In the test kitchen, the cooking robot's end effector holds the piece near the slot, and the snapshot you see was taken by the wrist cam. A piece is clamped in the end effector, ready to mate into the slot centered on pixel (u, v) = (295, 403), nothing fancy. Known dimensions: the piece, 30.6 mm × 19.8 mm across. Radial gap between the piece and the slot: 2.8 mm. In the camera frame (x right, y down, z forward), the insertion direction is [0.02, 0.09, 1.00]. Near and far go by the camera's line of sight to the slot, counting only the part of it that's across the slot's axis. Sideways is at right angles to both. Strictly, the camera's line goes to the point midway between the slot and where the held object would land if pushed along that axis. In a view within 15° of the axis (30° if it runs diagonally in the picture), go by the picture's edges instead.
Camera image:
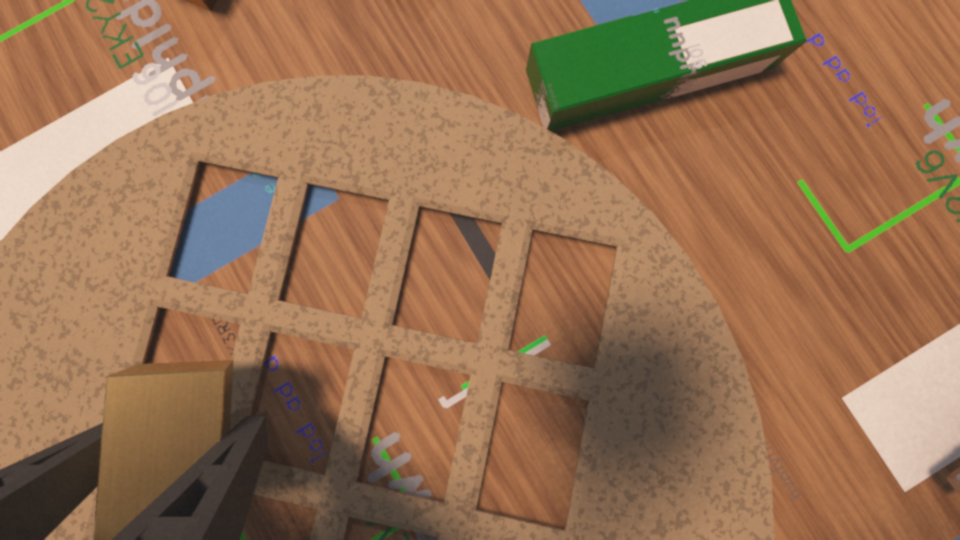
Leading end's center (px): [184, 424]
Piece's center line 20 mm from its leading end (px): [165, 448]
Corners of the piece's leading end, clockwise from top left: [138, 364], [233, 359], [227, 482], [128, 498]
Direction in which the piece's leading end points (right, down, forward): [-0.44, 0.10, 0.90]
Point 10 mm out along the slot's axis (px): [278, 412]
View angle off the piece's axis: 15 degrees
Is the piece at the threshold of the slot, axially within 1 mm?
No
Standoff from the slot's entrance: 16.4 mm
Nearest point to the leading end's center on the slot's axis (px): [265, 418]
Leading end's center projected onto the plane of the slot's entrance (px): [225, 408]
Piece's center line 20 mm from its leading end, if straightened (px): [111, 453]
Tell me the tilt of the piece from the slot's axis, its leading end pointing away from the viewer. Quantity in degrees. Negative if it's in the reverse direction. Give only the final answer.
+25
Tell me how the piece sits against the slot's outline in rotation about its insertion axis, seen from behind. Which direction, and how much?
Counterclockwise, 12 degrees
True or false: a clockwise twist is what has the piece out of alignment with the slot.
False
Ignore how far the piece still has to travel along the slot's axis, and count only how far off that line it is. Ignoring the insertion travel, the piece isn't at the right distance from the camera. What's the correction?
Bring it closer to the camera.
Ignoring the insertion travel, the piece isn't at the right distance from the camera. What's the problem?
It's too far from the camera.
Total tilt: 27 degrees
